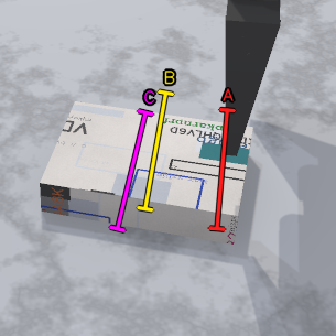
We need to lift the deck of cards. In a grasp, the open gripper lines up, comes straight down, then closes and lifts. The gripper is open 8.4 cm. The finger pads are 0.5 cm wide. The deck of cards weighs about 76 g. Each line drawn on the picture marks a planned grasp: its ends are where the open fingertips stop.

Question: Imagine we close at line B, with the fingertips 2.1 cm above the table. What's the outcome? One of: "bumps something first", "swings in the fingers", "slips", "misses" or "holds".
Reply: misses
